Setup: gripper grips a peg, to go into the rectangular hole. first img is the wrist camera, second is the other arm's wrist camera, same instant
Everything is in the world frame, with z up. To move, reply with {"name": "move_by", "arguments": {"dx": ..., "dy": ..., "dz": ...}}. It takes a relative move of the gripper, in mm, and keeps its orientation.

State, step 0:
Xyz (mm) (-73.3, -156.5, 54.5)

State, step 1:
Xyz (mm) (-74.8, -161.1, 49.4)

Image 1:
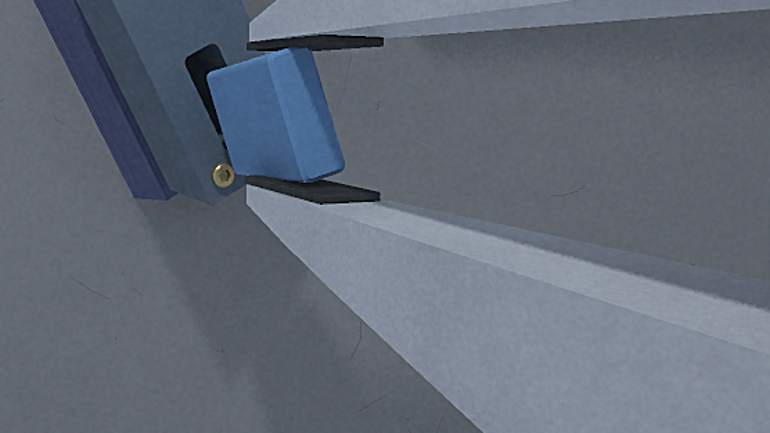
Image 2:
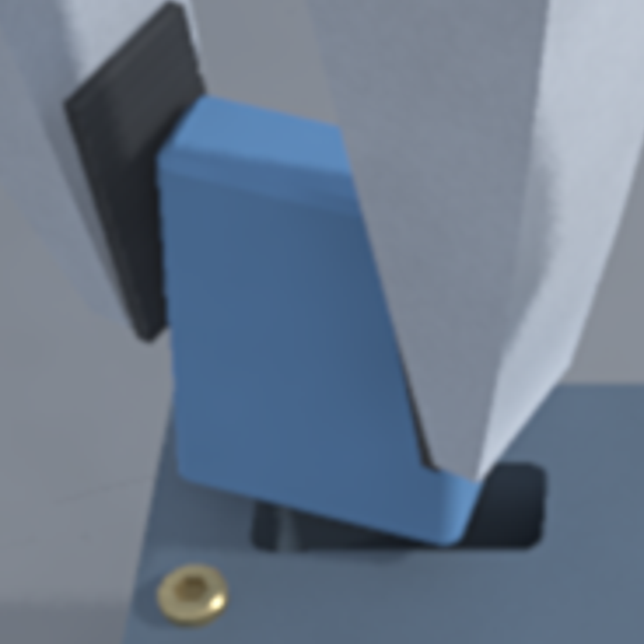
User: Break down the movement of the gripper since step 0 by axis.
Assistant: (-1.5, -4.6, -5.1)
